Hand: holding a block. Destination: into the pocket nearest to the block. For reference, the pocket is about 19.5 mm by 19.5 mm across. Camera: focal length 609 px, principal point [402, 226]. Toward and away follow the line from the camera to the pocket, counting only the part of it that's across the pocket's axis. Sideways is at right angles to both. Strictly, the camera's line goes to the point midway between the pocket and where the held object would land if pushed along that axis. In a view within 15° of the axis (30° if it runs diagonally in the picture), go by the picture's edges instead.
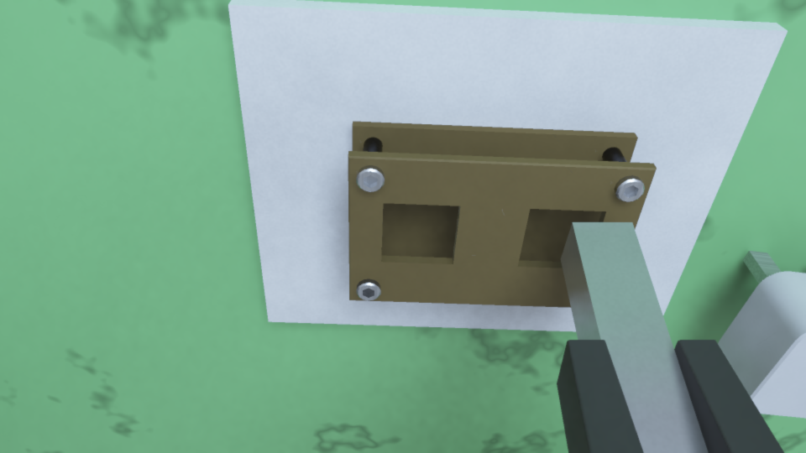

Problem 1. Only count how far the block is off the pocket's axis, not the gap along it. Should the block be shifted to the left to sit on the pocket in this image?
Yes
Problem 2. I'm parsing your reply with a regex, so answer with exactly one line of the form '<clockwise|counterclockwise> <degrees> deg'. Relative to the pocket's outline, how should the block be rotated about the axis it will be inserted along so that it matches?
clockwise 3 deg
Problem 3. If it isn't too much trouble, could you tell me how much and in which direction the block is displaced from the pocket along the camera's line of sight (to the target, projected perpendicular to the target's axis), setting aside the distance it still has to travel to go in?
2 mm toward the camera
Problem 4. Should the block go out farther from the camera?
Yes
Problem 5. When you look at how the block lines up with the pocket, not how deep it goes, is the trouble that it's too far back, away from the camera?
No
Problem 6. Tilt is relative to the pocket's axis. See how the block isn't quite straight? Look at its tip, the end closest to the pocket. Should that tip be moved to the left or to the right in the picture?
Left
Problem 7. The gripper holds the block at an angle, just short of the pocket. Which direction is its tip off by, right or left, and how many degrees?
Right, 5 degrees
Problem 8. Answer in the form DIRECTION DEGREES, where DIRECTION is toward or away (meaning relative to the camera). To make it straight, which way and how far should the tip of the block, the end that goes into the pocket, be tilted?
away 11
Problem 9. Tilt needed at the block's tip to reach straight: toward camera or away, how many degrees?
Away, 11°
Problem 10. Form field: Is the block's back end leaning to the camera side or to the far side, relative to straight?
The back end leans 11° to the far side.
